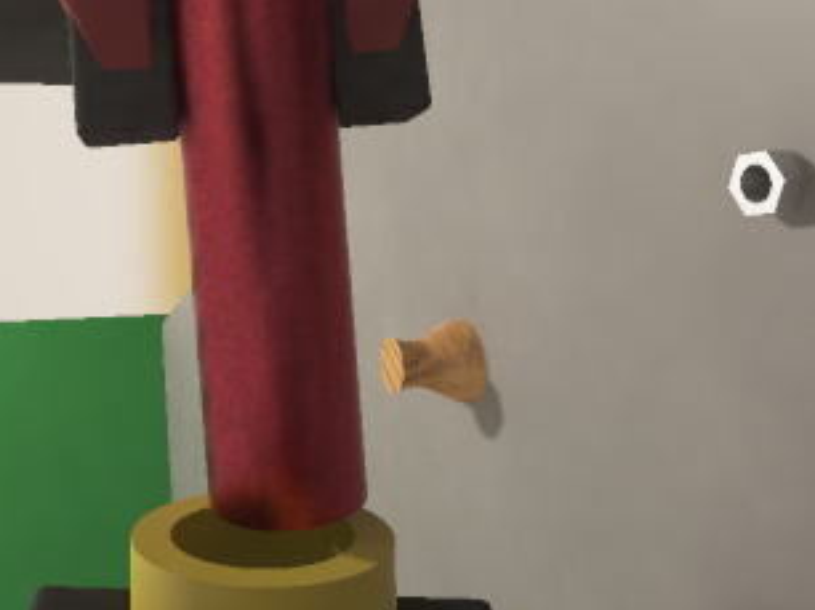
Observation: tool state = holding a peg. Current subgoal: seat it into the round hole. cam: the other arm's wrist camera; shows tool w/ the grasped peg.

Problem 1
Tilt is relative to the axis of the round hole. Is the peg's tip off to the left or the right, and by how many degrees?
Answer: The right, 4°
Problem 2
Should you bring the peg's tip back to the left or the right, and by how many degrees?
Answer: The left, 4°
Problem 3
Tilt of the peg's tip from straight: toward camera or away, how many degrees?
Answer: Away, 5°
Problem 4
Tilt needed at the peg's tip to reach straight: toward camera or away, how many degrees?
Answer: Toward, 5°
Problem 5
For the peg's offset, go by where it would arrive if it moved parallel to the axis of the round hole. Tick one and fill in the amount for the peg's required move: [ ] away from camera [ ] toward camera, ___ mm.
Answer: Toward camera, 5.9 mm
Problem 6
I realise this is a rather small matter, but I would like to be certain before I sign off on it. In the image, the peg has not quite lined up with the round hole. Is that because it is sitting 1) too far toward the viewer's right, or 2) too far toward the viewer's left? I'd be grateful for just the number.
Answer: 1
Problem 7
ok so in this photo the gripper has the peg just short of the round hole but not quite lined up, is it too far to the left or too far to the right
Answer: too far to the right
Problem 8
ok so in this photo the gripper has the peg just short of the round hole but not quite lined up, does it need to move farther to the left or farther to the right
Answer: farther to the left
